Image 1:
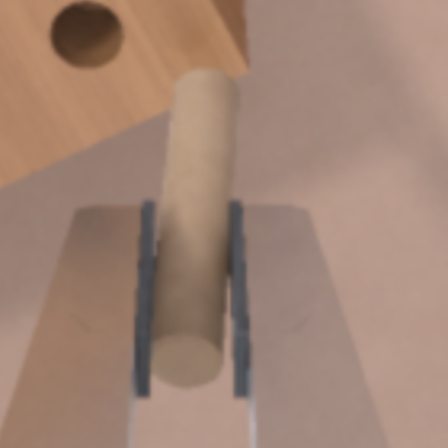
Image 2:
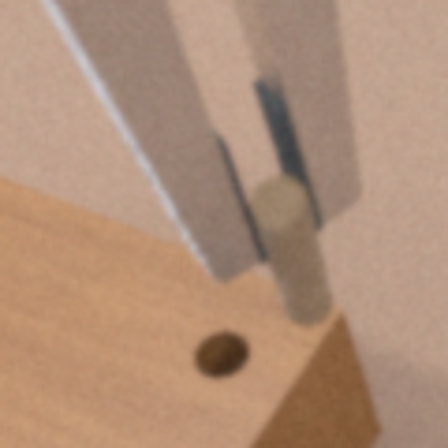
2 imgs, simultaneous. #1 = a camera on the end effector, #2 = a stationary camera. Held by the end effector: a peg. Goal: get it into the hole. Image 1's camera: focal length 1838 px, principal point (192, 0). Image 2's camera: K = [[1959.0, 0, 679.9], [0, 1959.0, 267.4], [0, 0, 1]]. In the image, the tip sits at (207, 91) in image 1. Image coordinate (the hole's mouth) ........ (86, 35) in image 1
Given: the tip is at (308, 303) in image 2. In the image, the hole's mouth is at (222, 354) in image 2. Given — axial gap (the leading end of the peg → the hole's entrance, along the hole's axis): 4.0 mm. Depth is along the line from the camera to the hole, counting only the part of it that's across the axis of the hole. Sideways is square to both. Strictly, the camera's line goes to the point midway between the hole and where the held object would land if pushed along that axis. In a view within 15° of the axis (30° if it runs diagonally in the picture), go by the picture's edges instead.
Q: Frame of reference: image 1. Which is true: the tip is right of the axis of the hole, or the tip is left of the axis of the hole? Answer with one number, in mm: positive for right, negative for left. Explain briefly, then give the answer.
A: Tip at (207, 91), hole at (86, 35)
Gap along the axis ≈ 4.0 mm
Pushed straight in, it lands at (206, 71)
Its miss has a component of 121.6 px right
Scale that way ≈ 12.65 px/mm
Offset = 121.6 / 12.65 = 9.6 mm
So: 9.6

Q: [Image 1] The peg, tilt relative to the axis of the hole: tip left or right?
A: Right

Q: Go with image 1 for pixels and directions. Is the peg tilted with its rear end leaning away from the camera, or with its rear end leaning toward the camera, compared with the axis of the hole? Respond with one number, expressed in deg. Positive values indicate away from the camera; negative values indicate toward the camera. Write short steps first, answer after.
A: If it were straight, the peg would be seen about 24° from end-on
It's seen about 40° from end-on
Its rear end leans 40 - 24 = 16° away from the camera, so its tip points toward the camera
So: 16

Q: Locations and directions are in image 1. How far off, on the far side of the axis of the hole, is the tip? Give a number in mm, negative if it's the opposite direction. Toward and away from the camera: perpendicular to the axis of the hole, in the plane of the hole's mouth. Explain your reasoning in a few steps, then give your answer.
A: Image 1: tip at (207, 91), hole at (86, 35)
Image 2: tip at (308, 303), hole at (222, 354)
Let g be the gap along the axis, d the offset away from image 1's camera, and s the offset to the right in image 1
s ≈ 9.6 mm
In image 1 it looks 3.0 mm out along the axis: 0.38 g + 0.92 d - 0.08 s = 3.0
In image 2 it looks 1.5 mm out along the axis: 0.59 g - 0.8 d + 0.11 s = 1.5
Solving: g = 4.0 mm, d = 2.4 mm
So: 2.4
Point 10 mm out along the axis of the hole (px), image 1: (79, 85)
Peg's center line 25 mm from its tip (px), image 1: (186, 332)
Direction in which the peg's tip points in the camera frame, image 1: [0.06, -0.60, 0.80]
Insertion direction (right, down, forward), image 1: [0.00, -0.35, 0.94]
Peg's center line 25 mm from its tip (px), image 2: (282, 213)
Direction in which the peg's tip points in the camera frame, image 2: [-0.09, 0.34, 0.93]
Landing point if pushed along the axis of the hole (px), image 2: (315, 325)
